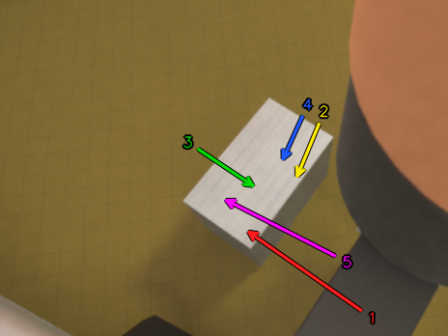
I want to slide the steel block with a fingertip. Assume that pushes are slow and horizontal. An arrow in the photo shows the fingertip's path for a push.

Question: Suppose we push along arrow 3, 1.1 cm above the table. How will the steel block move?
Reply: It slides along with almost no turn.
